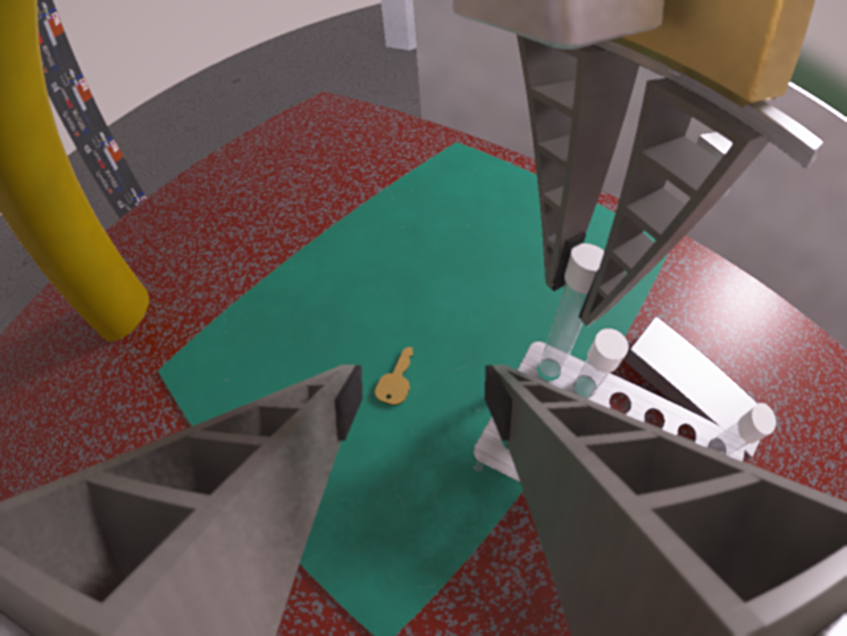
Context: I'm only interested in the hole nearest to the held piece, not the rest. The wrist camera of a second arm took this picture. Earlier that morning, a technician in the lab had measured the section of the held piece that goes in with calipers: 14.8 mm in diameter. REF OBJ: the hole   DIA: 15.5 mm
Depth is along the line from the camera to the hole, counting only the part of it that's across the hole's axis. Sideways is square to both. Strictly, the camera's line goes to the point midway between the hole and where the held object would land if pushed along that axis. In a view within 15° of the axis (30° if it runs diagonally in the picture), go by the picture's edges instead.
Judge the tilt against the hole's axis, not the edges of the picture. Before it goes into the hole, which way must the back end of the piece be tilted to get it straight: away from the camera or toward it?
The back end must be tilted 5° toward the camera.
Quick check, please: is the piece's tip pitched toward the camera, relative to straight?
Yes
